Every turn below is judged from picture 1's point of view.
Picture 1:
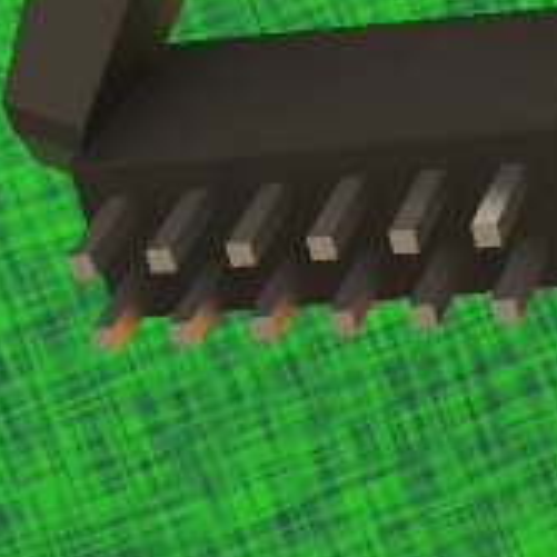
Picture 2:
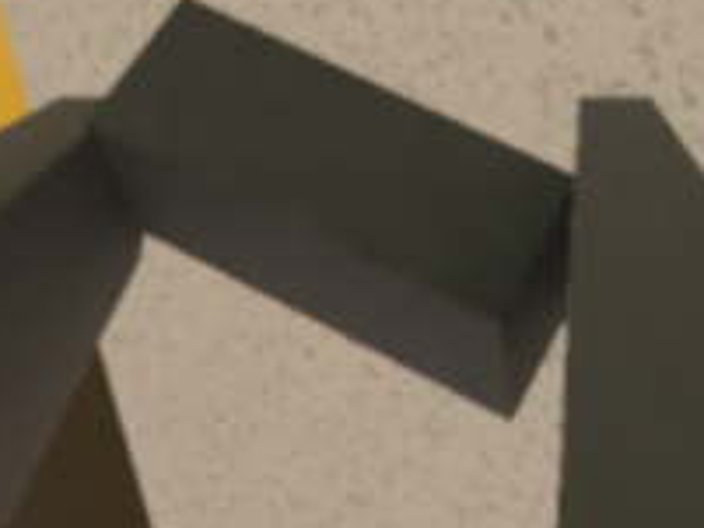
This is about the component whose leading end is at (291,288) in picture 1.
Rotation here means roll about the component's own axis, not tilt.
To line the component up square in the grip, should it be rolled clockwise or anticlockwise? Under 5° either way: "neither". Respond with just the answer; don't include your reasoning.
clockwise
